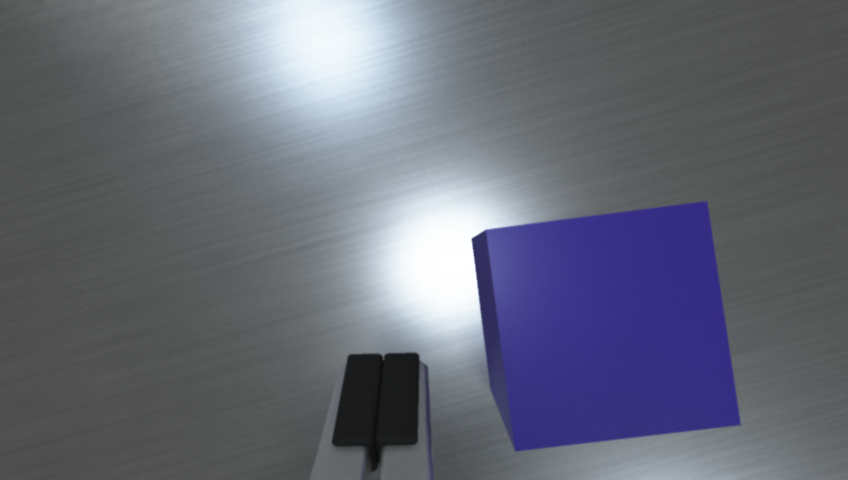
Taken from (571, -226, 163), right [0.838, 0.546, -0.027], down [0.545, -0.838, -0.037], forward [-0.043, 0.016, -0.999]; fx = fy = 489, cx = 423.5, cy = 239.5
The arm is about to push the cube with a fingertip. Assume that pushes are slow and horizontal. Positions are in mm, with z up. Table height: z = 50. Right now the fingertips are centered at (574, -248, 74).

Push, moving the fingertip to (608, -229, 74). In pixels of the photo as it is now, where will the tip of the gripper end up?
(605, 383)

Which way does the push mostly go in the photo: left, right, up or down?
right

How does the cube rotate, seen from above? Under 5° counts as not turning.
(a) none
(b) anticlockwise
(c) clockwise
b
